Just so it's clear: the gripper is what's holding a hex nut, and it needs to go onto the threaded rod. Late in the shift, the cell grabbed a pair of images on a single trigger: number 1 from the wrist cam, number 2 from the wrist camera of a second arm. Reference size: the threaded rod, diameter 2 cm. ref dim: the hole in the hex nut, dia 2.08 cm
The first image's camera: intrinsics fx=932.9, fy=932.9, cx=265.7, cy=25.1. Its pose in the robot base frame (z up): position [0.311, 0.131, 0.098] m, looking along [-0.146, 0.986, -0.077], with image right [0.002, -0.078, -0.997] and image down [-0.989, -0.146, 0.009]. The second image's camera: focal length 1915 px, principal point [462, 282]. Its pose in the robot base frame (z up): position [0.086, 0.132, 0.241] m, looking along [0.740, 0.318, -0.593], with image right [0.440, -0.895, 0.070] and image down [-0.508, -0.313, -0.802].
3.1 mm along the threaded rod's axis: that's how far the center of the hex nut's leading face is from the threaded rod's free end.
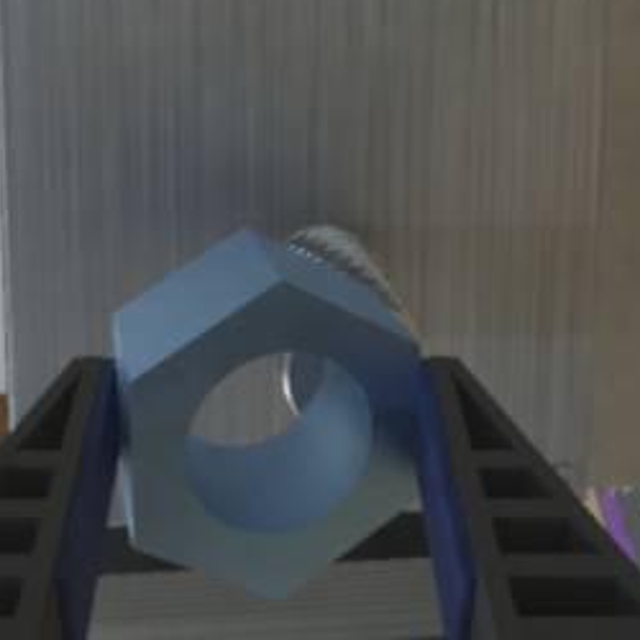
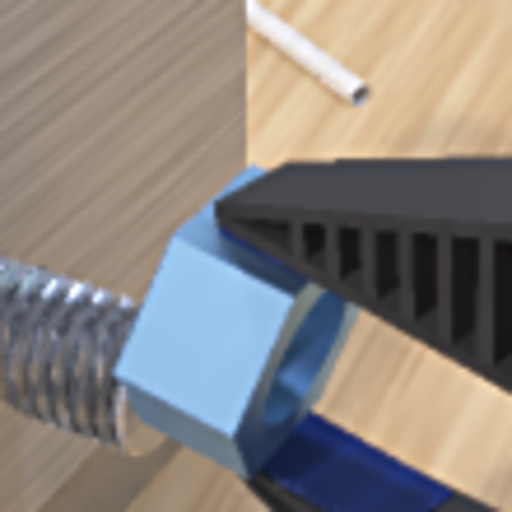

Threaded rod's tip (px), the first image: [356, 375]
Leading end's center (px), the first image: [244, 368]
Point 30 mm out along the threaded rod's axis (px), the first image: [410, 525]
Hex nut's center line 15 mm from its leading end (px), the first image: [276, 433]
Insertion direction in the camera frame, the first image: [-0.08, -0.12, 0.99]
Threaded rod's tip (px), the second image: [163, 388]
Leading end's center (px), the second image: [193, 293]
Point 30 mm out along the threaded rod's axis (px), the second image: [365, 462]
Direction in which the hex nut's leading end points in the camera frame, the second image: [-0.87, -0.44, 0.20]
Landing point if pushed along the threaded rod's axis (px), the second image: [173, 286]
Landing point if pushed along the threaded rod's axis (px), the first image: [243, 356]
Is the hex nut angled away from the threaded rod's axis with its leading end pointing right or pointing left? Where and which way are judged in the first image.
Left
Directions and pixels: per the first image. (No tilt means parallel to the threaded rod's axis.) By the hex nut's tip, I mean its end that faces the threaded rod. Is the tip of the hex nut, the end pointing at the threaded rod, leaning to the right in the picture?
No
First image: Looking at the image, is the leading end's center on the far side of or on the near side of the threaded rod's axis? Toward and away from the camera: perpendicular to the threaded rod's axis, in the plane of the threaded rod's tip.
Near side
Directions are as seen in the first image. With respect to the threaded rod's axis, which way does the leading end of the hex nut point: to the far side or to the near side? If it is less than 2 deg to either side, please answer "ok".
Near side
